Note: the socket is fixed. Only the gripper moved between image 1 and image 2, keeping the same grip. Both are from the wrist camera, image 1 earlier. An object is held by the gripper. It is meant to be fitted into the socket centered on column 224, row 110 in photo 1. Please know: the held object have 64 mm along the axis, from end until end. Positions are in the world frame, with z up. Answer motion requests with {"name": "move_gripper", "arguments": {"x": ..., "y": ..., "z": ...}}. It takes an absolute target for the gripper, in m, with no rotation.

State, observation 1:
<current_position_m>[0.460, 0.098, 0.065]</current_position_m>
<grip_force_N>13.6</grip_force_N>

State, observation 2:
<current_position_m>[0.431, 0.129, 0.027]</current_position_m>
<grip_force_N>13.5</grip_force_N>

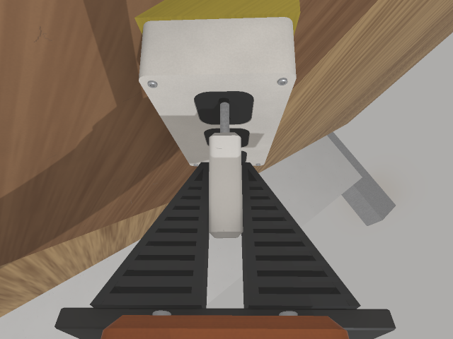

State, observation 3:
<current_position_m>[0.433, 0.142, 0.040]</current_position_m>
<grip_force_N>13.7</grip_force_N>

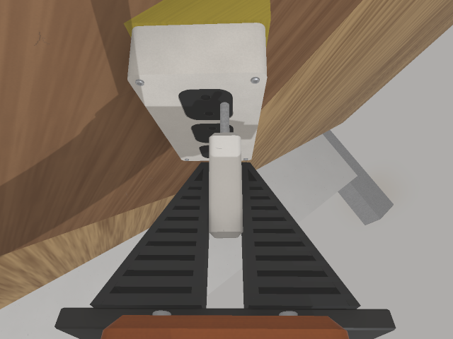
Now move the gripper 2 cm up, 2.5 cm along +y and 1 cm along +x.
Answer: {"name": "move_gripper", "arguments": {"x": 0.443, "y": 0.167, "z": 0.060}}
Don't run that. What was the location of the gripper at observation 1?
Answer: [0.460, 0.098, 0.065]
